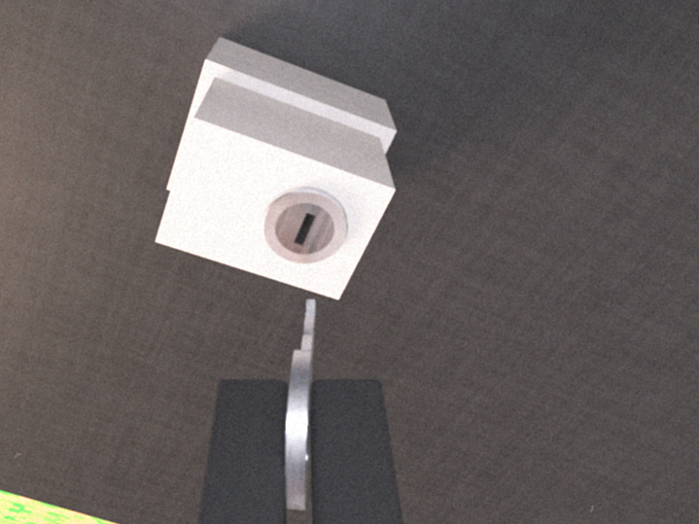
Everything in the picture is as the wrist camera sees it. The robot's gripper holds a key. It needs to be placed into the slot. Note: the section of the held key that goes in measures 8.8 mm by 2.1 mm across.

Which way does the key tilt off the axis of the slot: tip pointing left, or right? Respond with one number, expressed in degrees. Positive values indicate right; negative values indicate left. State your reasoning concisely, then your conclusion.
Tip at (311, 309)
50 mm back along its center line: (297, 453)
If it were straight, that would be at (312, 493)
The difference has a component of 14.5 px left
At about 5.93 px/mm, that's 14.5 / 5.93 = 2.4 mm
Its back end leans asin(2.4 / 50) = 3° that way, so its tip points right
So: 3

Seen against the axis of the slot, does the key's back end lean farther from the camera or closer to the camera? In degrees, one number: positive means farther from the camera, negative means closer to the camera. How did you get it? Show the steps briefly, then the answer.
If it were straight, the key would be seen about 39° from end-on
It's seen about 28° from end-on
Its back end leans 39 - 28 = 11° closer to the camera, so its tip points farther from the camera
So: -11

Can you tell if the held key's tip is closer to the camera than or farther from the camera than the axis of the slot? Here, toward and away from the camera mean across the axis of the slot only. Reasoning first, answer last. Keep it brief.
Tip at (311, 309), slot at (304, 229)
Gap along the axis ≈ 9.4 mm
Pushed straight in, it lands at (311, 286)
Its miss has a component of 57.2 px farther from the camera
Scale that way ≈ 3.28 px/mm
Offset = 57.2 / 3.28 = 17.4 mm
So: farther

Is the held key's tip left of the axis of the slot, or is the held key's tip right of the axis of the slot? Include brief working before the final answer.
Tip at (311, 309), slot at (304, 229)
Gap along the axis ≈ 9.4 mm
Pushed straight in, it lands at (311, 286)
Its miss has a component of 6.6 px right
Scale that way ≈ 3.93 px/mm
Offset = 6.6 / 3.93 = 1.7 mm
So: right

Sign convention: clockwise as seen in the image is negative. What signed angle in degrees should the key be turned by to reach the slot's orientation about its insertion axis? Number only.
-21

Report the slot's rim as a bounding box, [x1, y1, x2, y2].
[293, 212, 316, 245]

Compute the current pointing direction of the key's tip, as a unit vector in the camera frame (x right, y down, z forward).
[0.06, -0.32, 0.95]

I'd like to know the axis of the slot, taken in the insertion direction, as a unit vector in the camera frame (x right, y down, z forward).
[0.01, -0.48, 0.87]

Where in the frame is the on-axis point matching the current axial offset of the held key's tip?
(304, 249)
